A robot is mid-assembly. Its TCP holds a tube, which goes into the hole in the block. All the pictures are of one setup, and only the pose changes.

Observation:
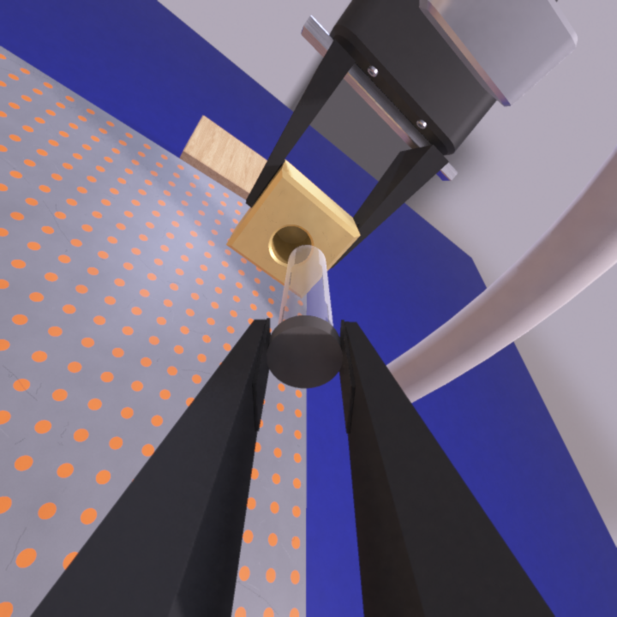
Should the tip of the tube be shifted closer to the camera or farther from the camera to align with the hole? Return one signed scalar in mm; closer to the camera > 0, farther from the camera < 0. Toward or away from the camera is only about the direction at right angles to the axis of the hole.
0.4

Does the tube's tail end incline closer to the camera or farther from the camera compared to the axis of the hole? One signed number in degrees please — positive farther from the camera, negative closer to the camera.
-2.1

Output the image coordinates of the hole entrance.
(291, 246)

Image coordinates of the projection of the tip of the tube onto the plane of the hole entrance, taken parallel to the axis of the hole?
(306, 248)

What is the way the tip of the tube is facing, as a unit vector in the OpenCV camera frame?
[0.01, -0.47, 0.88]

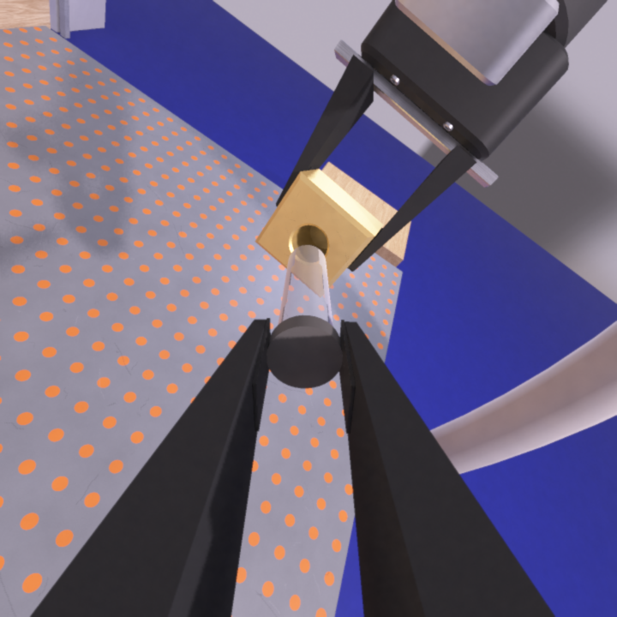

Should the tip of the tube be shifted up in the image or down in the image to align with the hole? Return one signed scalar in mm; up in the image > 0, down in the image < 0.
1.0

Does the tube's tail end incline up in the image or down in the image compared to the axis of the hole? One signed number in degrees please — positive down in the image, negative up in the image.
3.9

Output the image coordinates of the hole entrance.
(308, 244)

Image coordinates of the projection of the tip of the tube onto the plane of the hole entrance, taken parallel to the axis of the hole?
(324, 247)

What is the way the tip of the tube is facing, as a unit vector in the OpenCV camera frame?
[0.01, -0.47, 0.88]
